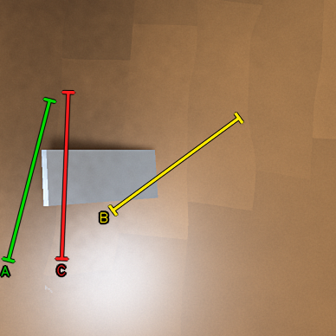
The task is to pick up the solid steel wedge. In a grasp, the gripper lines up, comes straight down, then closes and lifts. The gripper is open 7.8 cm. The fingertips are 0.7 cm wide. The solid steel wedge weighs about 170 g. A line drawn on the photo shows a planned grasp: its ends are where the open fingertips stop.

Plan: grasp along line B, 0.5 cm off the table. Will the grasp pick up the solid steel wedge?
No.
